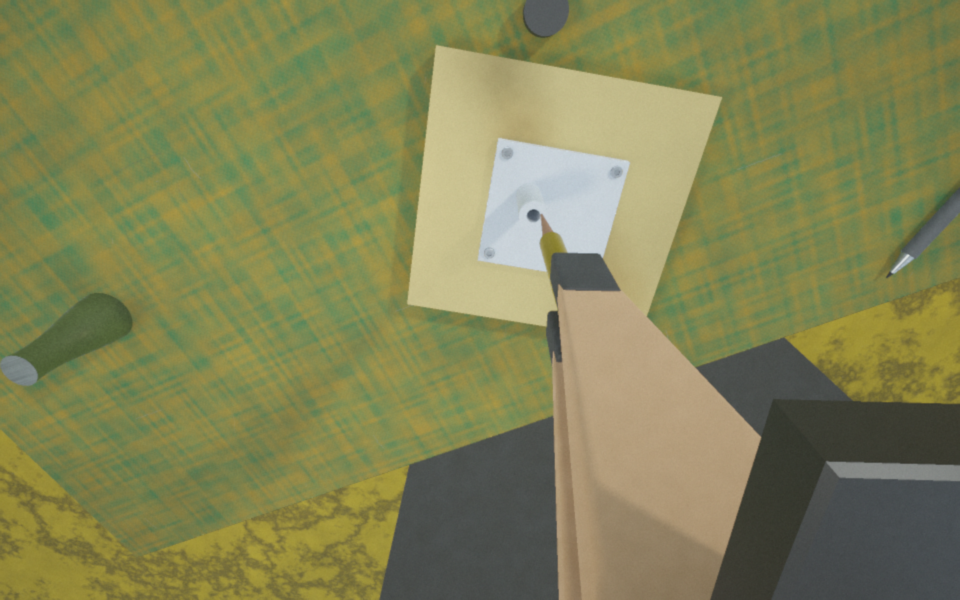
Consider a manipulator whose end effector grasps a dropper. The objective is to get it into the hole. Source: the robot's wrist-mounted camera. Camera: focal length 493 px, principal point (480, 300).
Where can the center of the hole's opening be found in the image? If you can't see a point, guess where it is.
(533, 215)
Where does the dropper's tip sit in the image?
(541, 214)
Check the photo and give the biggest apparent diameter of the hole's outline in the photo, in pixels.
14 px
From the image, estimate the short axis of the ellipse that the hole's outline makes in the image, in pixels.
13 px
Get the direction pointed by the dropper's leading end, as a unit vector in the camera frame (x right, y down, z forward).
[0.00, -0.48, 0.88]
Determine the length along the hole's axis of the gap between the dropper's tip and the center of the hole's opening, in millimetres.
9 mm
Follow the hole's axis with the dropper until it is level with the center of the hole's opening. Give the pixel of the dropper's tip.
(539, 209)
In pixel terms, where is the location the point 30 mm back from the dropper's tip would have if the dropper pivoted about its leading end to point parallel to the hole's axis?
(548, 236)
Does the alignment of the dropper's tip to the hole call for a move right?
No
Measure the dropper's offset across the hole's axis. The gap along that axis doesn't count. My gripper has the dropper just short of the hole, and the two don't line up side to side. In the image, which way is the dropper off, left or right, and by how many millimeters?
Right, 3 mm
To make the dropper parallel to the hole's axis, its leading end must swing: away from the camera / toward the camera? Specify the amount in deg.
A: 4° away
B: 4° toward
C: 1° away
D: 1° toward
A
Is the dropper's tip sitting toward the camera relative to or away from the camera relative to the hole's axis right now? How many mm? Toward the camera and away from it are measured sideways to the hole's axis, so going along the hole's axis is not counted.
Toward, 2 mm
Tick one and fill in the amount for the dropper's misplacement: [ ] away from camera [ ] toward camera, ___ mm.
Toward camera, 2 mm
